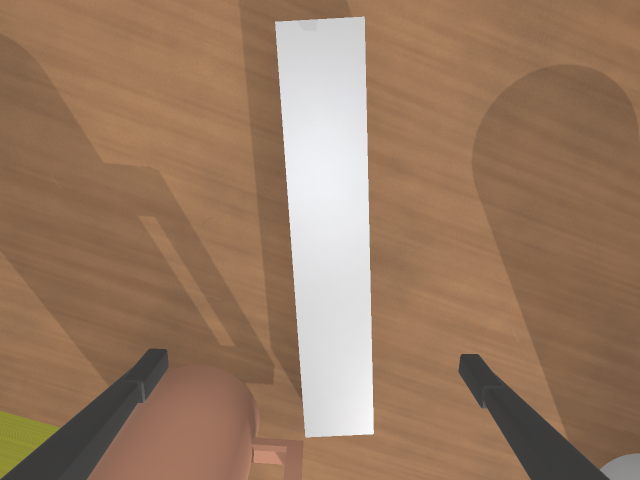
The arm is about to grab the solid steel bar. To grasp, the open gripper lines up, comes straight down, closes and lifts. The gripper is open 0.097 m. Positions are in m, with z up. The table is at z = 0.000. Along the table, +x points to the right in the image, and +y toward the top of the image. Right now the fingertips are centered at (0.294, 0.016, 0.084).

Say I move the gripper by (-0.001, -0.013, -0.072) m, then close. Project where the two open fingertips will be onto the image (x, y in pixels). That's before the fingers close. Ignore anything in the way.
(222, 306) and (404, 309)

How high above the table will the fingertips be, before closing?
0.012 m

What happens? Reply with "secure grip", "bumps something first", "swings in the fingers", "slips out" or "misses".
swings in the fingers

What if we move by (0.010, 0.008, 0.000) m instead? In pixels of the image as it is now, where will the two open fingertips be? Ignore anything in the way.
(197, 336) and (491, 341)

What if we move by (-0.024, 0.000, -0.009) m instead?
(111, 344) and (383, 349)

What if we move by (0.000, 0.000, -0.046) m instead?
(207, 303) and (420, 307)

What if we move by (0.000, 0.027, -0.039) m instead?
(199, 250) and (430, 255)

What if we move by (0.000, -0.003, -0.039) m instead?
(204, 315) and (425, 319)

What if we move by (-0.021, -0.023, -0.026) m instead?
(148, 373) and (382, 377)

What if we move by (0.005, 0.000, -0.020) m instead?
(201, 330) and (450, 335)

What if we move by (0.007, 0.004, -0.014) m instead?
(203, 327) and (465, 332)
